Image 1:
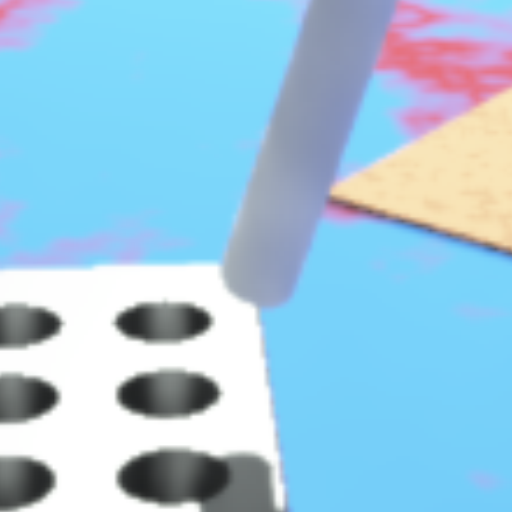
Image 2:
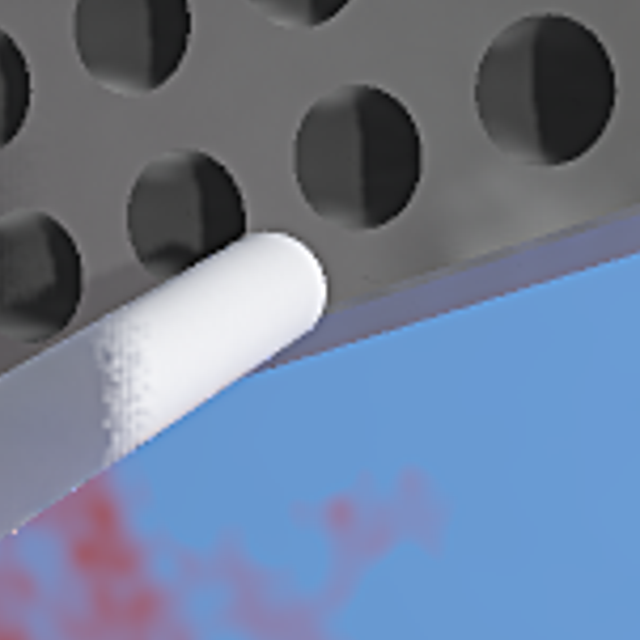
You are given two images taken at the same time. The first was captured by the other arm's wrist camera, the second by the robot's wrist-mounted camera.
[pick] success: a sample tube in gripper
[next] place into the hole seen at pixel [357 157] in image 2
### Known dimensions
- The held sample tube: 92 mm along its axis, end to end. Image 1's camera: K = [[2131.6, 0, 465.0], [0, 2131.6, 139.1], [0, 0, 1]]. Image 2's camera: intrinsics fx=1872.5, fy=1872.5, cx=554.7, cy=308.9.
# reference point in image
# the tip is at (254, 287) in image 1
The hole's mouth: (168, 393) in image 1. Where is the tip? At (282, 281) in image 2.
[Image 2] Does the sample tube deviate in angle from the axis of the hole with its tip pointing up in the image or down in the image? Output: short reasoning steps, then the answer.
Tip at (282, 281)
30 mm back along its center line: (13, 448)
If it were straight, that would be at (22, 307)
The difference has a component of 143.1 px down in the image
At about 16.59 px/mm, that's 143.1 / 16.59 = 8.6 mm
Its back end leans asin(8.6 / 30) = 17° that way, so its tip points up in the image
=> up

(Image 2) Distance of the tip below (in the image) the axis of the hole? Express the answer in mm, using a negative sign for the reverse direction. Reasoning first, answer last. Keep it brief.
Tip at (282, 281), hole at (357, 157)
Gap along the axis ≈ 13.4 mm
Pushed straight in, it lands at (367, 272)
Its miss has a component of 114.8 px down in the image
Scale that way ≈ 12.41 px/mm
Offset = 114.8 / 12.41 = 9.3 mm
=> +9.3

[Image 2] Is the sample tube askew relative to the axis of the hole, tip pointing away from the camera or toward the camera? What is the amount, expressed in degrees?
toward, 5 degrees
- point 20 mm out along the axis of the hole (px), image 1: (167, 224)
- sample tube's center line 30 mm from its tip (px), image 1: (338, 45)
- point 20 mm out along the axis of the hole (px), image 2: (222, 155)
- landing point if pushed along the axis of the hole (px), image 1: (253, 399)

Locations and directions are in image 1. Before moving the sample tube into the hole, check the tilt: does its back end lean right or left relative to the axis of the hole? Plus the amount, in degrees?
right, 15 degrees
